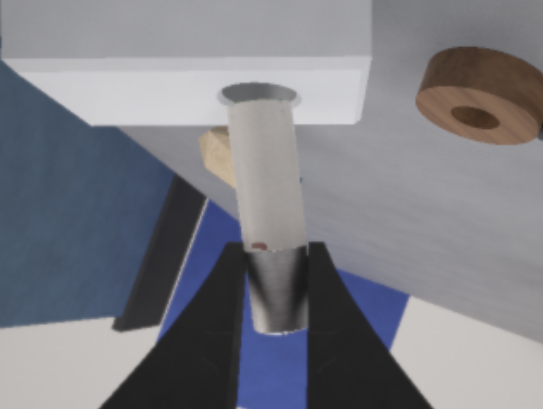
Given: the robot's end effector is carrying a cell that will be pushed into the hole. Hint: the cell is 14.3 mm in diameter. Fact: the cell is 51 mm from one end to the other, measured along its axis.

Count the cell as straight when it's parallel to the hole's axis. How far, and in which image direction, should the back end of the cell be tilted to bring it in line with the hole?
7.1° to the left
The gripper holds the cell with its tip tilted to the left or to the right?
The tip is tilted to the left.
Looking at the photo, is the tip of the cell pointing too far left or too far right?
It's pointing too far left.
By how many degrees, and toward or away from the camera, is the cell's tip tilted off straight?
11.0 degrees, toward the camera.
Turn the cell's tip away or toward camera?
away
